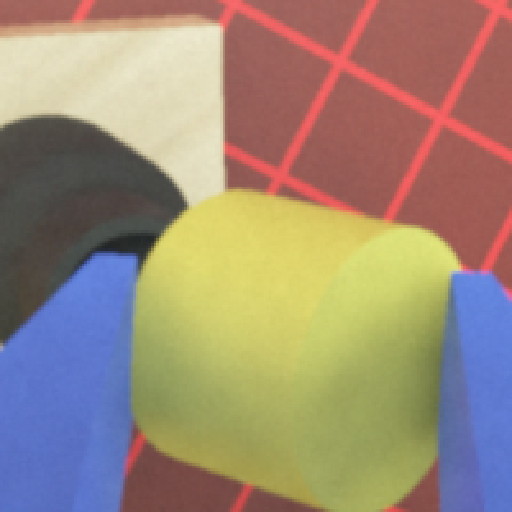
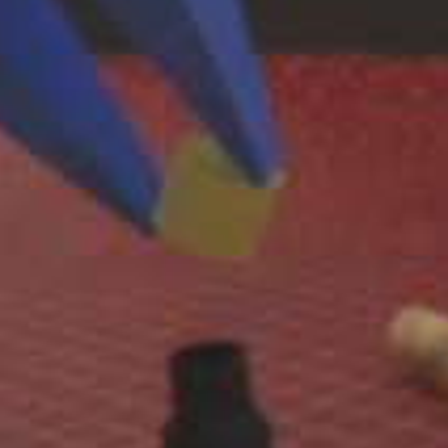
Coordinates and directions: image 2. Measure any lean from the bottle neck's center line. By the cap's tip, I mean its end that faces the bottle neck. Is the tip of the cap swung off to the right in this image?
No.
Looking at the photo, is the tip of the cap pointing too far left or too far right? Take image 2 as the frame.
It's pointing too far left.
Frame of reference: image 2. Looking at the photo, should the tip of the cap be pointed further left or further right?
It should be pointed further right.
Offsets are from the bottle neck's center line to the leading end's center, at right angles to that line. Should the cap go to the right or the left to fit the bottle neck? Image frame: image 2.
It should go to the left.
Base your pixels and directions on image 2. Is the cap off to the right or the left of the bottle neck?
It's off to the right.
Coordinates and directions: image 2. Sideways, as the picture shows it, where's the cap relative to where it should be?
Too far right
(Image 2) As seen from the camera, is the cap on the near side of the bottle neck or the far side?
far
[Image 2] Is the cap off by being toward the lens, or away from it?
Away from the lens, 4.5 mm.
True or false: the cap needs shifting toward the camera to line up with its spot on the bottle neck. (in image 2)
True
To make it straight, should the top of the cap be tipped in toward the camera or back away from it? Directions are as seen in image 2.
It should be tipped 14 degrees back away from the camera.
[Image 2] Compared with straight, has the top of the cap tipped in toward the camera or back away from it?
It has tipped 14 degrees in toward the camera.
